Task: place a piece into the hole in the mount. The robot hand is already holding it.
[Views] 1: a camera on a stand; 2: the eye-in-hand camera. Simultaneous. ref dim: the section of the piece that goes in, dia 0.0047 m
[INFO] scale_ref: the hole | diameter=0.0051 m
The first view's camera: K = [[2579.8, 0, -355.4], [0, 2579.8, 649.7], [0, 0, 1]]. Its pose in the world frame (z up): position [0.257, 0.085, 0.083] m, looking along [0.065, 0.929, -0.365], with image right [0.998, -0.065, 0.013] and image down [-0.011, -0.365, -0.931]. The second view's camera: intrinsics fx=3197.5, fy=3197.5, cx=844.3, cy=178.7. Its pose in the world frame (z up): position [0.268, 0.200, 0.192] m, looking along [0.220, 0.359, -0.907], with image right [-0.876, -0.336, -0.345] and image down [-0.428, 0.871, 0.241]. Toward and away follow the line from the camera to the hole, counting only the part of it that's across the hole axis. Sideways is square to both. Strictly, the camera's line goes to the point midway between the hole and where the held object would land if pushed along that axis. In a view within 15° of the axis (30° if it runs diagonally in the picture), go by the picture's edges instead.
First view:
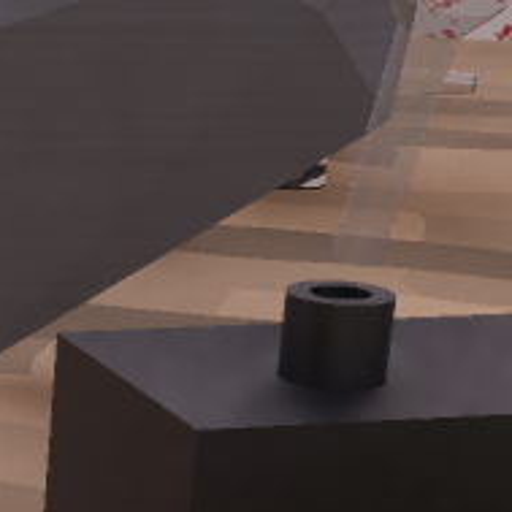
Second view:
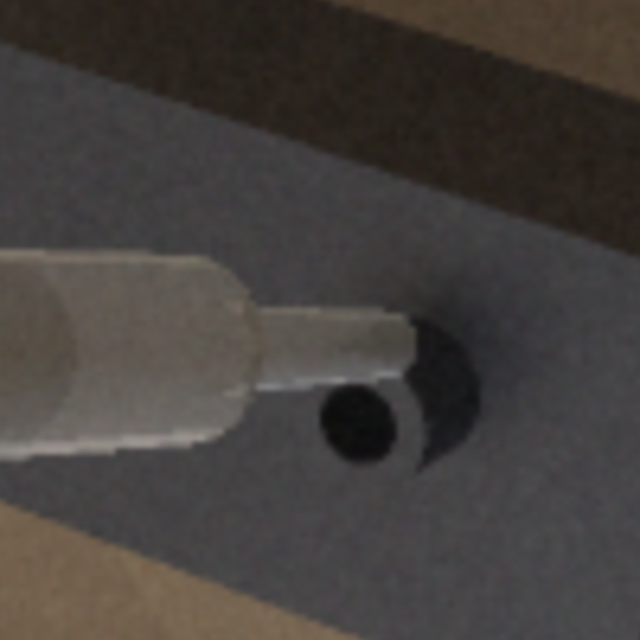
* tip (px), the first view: (355, 256)
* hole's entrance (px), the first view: (341, 292)
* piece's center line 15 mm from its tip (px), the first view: (413, 79)
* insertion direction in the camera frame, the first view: [-0.01, 0.93, 0.36]
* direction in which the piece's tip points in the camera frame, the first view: [-0.13, 0.80, 0.58]
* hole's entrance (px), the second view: (358, 424)
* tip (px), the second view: (387, 345)
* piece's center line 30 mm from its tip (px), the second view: (94, 351)
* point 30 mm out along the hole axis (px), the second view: (72, 607)
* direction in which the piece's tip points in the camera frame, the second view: [0.33, 0.04, 0.94]
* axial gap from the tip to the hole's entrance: 5 mm
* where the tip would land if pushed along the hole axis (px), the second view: (427, 320)
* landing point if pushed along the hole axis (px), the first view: (348, 316)

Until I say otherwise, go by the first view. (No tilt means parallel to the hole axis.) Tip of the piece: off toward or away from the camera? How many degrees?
Away, 12°

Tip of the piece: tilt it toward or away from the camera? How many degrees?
Toward, 12°

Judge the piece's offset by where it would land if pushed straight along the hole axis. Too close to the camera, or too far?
Too close.

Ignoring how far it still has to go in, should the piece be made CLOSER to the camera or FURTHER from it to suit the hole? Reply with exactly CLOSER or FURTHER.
FURTHER

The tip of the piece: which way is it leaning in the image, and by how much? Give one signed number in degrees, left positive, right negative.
11°

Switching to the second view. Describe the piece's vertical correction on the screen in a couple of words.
Move it down

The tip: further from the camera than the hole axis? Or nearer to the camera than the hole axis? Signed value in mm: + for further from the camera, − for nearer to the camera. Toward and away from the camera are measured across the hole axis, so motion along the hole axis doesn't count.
-8

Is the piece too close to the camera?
Yes.
